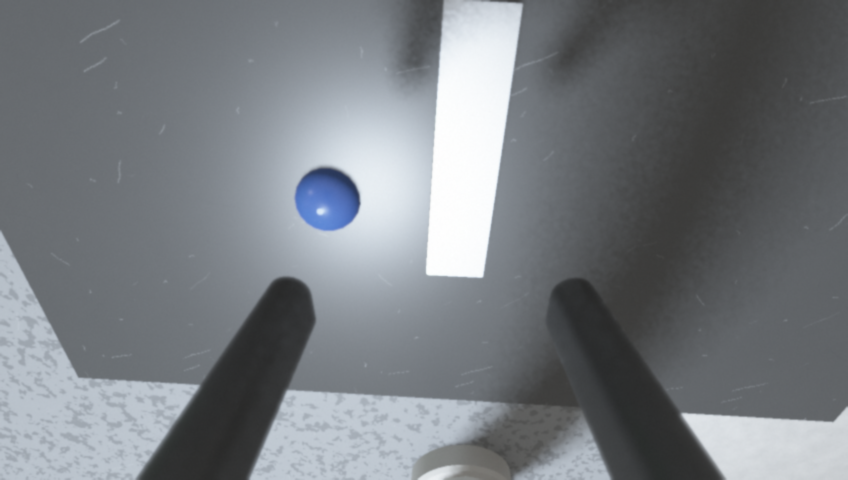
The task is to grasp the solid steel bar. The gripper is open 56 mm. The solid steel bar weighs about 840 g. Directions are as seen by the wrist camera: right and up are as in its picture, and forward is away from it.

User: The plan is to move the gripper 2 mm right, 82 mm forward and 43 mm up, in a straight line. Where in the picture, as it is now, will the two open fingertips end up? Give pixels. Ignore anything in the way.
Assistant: (370, 181) and (490, 181)

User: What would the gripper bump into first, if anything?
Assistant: Nothing
